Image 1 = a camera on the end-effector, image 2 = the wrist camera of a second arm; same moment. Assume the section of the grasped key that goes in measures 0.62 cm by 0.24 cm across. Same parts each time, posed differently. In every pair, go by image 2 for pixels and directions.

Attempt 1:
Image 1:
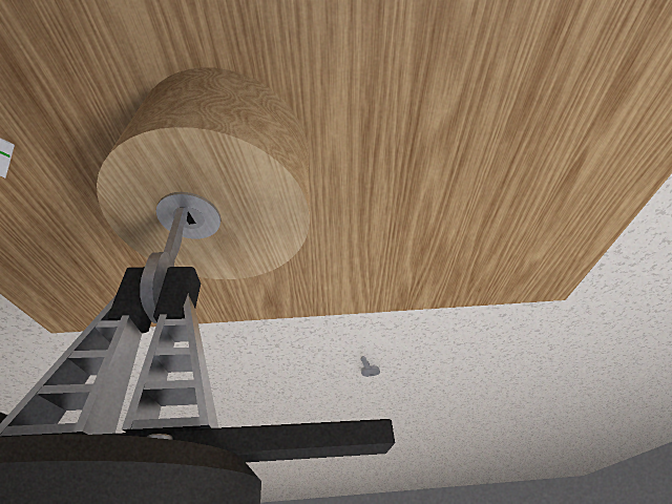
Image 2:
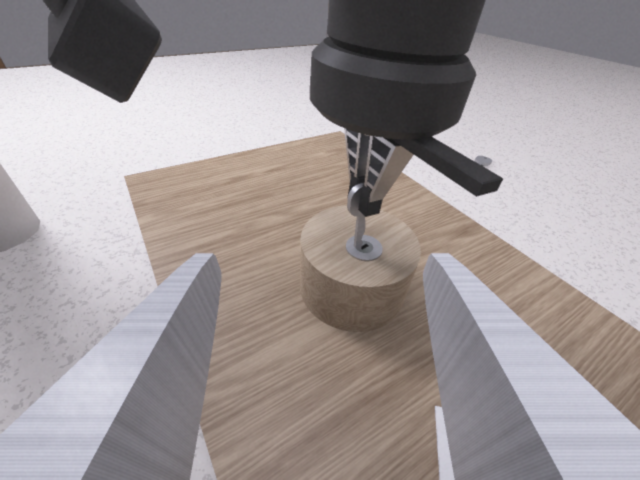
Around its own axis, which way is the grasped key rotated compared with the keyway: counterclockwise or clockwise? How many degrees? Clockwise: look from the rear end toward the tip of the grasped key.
clockwise, 12°
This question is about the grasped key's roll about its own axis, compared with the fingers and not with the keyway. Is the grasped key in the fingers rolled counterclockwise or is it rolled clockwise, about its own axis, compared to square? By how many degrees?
0°
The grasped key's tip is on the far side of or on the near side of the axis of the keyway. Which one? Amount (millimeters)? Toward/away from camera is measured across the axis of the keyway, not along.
near side, 3.7 mm

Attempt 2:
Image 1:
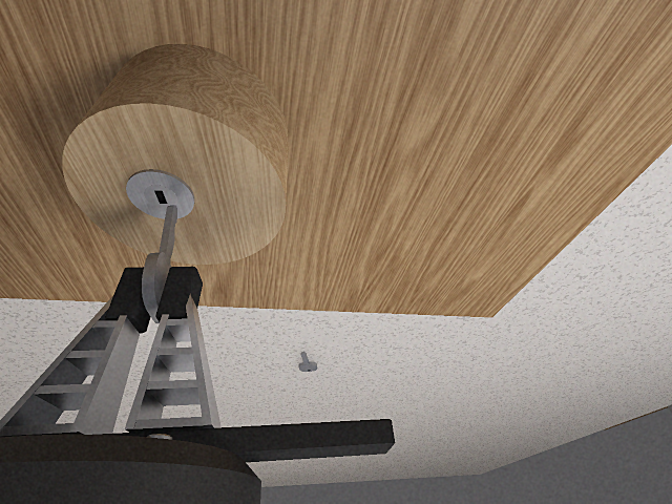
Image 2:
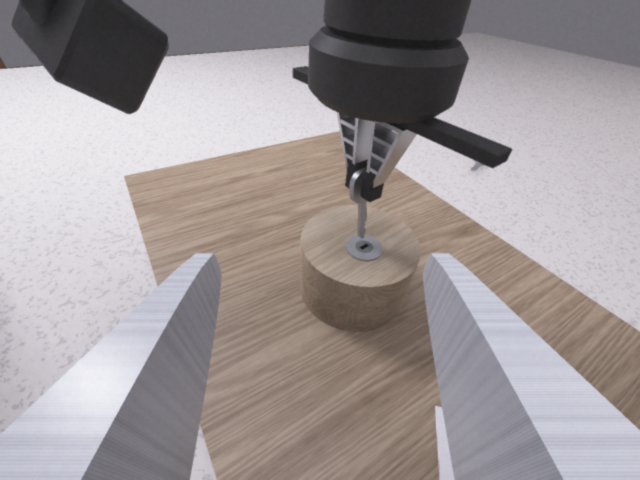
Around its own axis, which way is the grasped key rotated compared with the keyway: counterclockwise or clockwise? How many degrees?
0°
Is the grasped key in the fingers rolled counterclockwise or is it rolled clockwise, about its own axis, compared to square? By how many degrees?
0°
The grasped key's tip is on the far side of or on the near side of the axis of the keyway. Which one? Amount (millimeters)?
far side, 4.6 mm

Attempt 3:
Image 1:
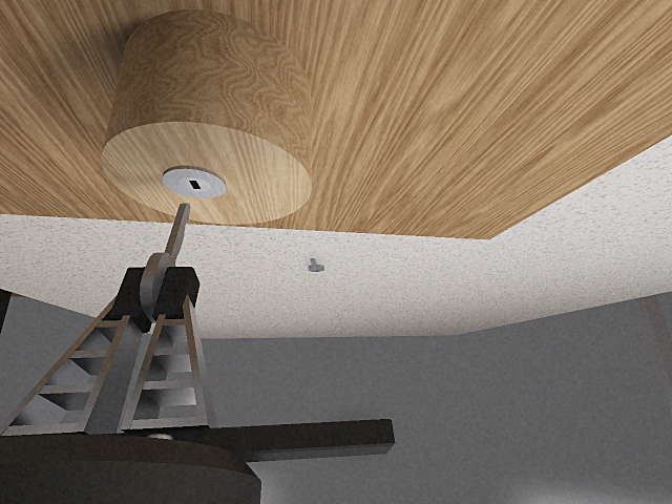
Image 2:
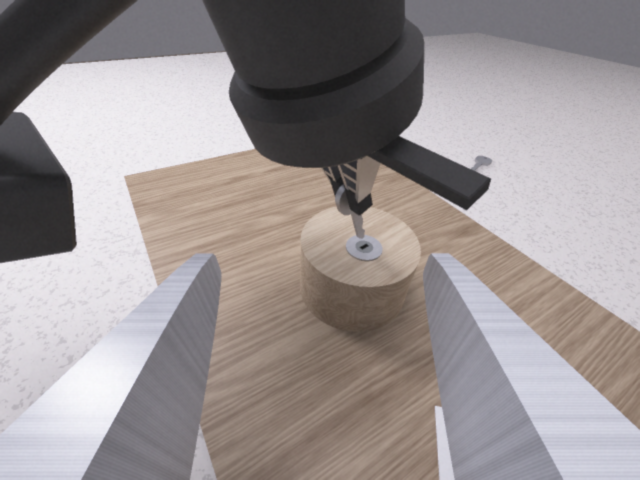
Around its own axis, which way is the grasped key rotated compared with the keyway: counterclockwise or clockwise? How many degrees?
0°
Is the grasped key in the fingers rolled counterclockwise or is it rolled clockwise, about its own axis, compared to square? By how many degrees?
0°
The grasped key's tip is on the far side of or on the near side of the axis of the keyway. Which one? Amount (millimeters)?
near side, 4.3 mm

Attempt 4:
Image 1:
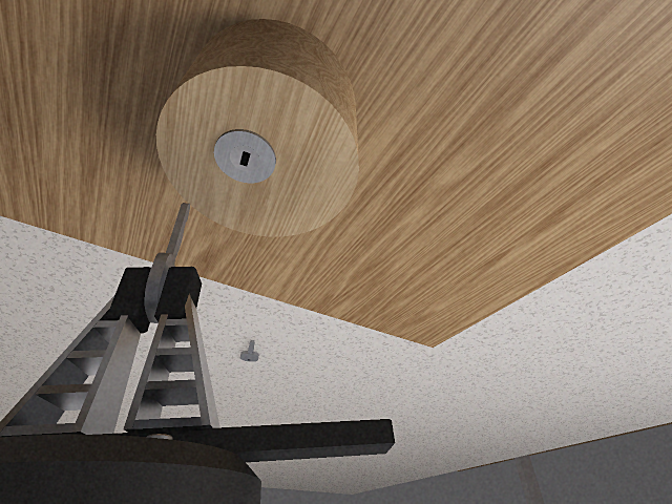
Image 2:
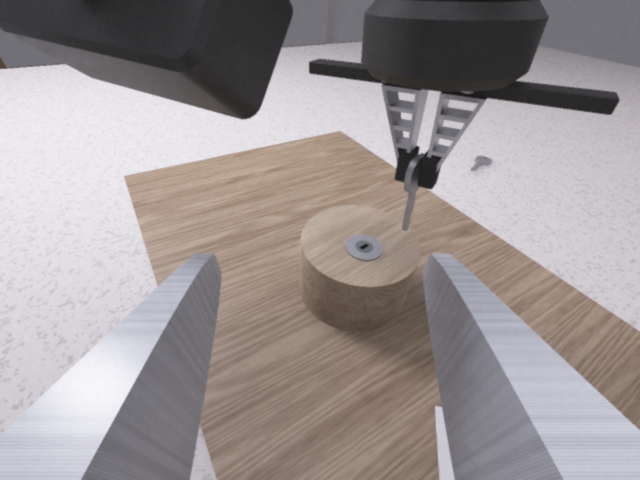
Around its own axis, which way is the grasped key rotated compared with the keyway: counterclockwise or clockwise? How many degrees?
counterclockwise, 9°
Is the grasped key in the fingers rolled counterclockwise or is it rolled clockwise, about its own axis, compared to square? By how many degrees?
clockwise, 10°
